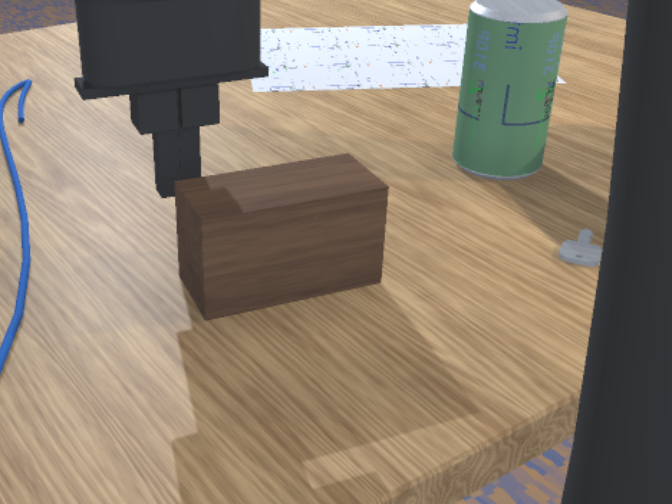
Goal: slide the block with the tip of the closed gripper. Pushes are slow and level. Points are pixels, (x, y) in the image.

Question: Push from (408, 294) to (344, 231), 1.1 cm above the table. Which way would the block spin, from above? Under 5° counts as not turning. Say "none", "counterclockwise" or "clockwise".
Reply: counterclockwise
